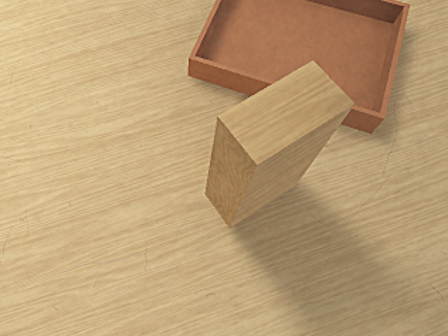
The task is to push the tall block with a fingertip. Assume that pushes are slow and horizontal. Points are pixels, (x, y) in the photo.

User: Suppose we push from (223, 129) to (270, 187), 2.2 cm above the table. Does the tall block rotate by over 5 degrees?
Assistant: Yes.
